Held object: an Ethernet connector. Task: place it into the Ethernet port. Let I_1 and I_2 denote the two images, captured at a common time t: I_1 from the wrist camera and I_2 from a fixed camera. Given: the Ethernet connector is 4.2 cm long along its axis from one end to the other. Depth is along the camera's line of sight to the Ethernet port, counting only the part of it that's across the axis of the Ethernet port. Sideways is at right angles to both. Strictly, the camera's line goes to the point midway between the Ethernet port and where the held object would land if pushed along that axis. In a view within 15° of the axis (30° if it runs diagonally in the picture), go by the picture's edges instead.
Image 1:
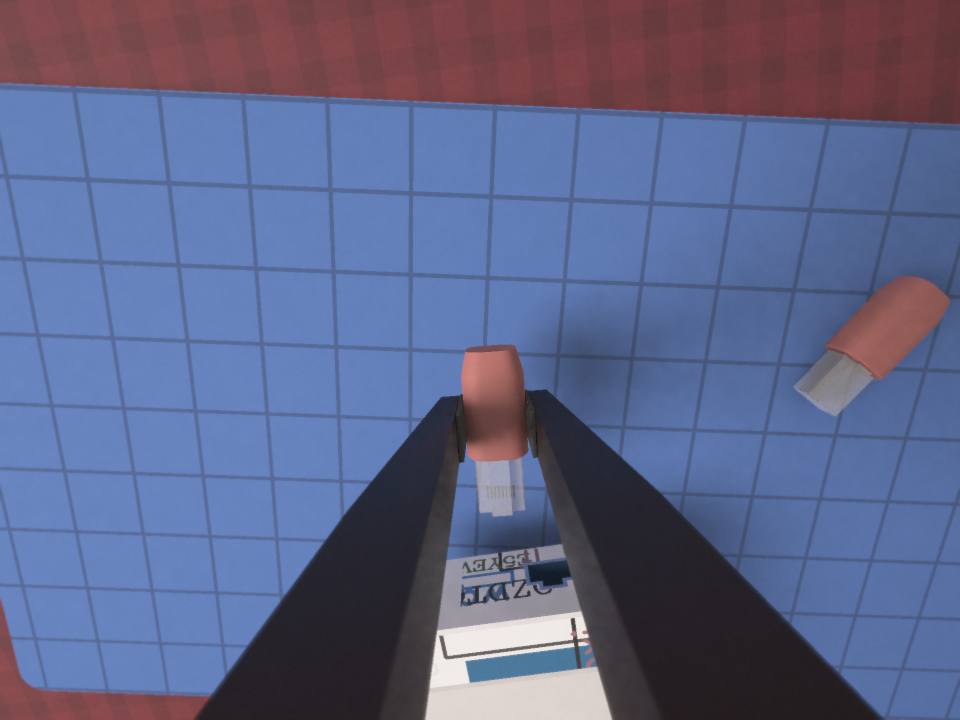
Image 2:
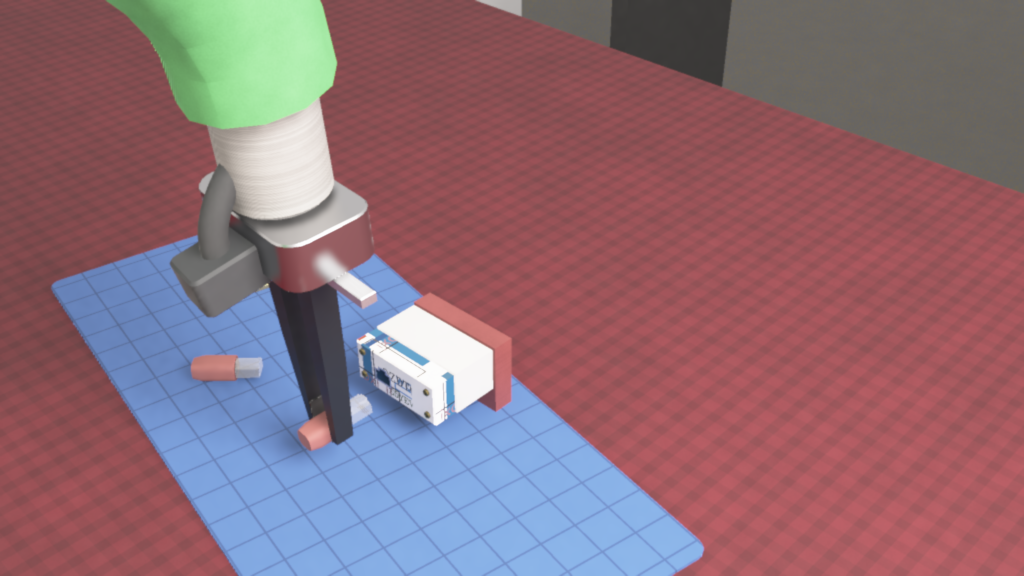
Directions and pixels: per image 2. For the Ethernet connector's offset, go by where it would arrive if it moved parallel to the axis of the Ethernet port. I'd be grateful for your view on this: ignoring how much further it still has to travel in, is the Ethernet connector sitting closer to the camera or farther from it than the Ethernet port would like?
closer

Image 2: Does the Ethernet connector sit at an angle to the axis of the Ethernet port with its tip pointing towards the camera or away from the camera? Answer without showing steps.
towards

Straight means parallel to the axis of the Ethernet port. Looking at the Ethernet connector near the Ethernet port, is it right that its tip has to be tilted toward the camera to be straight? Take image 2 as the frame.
No
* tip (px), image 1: [501, 505]
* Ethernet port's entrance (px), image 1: [550, 570]
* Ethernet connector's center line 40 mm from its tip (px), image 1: [491, 355]
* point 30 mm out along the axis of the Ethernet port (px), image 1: [535, 472]
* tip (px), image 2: [365, 403]
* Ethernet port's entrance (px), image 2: [383, 377]
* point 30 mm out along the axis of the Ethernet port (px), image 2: [343, 402]
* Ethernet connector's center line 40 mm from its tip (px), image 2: [306, 439]
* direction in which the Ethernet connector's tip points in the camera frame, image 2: [0.74, -0.44, 0.50]
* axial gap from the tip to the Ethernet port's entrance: 22.0 mm
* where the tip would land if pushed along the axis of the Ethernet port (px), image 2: [394, 384]
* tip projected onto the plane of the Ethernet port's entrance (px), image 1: [513, 577]

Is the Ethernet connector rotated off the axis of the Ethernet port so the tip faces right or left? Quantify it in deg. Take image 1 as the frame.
left, 5°

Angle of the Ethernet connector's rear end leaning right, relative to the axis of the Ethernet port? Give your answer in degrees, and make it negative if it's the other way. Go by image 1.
5

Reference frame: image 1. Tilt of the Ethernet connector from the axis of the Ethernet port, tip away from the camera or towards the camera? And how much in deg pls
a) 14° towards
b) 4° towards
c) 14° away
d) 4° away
b

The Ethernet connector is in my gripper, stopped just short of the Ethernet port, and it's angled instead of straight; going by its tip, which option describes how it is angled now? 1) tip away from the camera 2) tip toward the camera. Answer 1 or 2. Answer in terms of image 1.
2
